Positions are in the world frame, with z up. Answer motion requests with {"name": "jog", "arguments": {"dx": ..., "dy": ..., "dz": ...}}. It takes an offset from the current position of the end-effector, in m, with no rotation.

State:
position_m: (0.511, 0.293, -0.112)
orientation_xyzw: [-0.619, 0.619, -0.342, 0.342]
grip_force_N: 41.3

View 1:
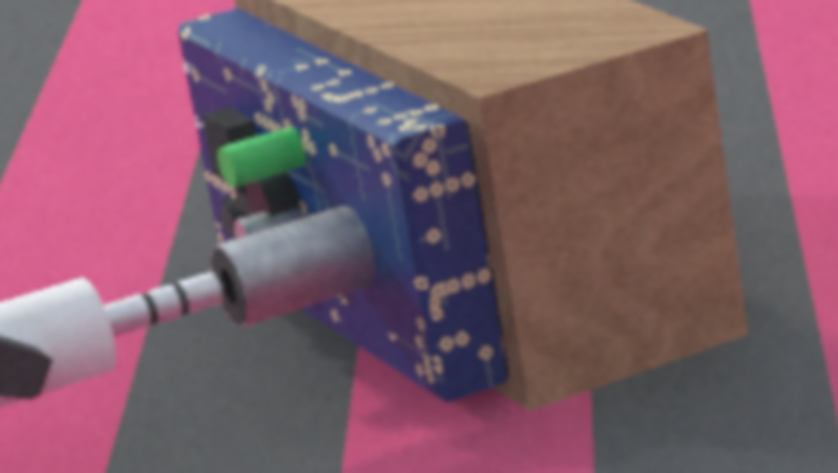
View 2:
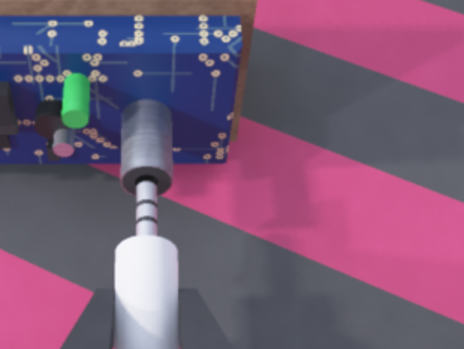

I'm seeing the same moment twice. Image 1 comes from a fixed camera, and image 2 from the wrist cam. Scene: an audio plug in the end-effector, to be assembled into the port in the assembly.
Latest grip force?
41.3 N
